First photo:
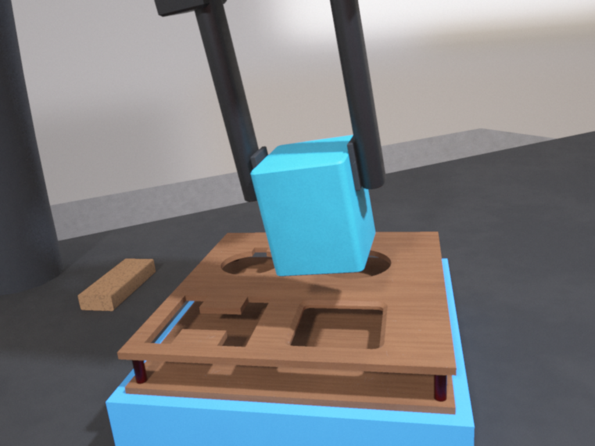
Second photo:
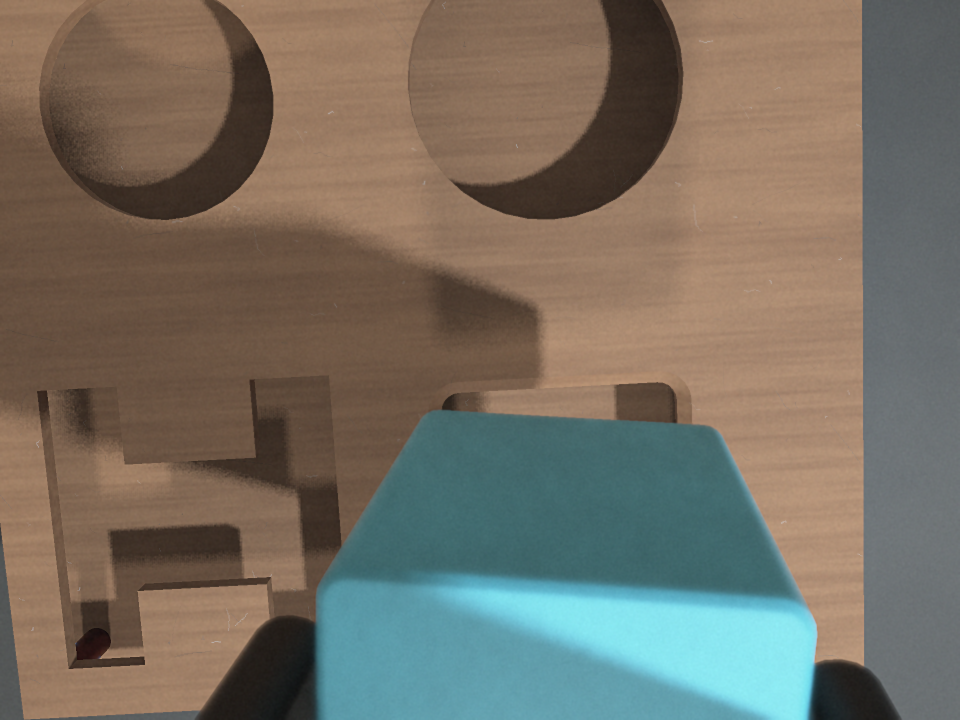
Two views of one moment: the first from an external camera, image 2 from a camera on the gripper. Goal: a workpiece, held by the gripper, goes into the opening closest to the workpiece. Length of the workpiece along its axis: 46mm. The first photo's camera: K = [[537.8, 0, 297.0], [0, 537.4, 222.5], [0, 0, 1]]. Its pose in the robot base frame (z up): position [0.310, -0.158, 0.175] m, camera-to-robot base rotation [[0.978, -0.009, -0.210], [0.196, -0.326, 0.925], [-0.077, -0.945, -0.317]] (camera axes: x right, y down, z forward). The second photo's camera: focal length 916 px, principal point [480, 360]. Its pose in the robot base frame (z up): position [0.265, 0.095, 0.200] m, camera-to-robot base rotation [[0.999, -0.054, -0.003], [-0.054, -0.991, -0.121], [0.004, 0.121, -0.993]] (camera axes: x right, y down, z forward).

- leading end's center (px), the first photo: [328, 253]
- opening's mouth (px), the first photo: [338, 322]
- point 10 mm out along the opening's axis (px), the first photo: [337, 302]
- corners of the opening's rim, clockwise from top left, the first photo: [304, 301], [383, 303], [379, 346], [287, 343]
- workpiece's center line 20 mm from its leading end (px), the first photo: [319, 211]
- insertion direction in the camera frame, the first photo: [0.08, 0.95, 0.32]
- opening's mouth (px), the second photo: [564, 505]
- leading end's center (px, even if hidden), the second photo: [562, 557]
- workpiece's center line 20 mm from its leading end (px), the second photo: [558, 638]
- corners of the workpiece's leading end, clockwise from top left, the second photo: [424, 413], [718, 429], [695, 696], [420, 673]
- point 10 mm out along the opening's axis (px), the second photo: [570, 523]
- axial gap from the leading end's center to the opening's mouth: 32 mm
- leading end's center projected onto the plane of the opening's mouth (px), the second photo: [544, 491]
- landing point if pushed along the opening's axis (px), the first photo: [332, 319]

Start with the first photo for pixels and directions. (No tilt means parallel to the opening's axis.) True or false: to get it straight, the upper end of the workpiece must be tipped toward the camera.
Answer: False

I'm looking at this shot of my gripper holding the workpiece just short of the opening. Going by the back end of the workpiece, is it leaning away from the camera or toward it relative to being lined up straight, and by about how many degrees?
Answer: Toward the camera, 4°

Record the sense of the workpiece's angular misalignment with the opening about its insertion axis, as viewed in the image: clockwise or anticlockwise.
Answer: clockwise

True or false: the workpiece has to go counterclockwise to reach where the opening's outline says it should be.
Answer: True.

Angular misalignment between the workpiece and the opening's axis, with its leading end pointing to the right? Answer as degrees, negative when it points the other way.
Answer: 7

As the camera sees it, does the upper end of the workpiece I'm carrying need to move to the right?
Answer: Yes

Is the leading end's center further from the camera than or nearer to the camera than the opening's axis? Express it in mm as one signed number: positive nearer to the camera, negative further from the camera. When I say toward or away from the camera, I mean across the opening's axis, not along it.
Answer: -3

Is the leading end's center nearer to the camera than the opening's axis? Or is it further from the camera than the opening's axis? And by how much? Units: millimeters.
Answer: 3 mm further

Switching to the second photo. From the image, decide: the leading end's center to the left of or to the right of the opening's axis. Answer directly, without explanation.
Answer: left

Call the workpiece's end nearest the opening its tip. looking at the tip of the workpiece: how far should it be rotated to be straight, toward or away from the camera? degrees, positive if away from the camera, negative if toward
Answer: +3°

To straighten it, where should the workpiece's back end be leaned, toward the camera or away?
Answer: It should be leaned toward the camera.
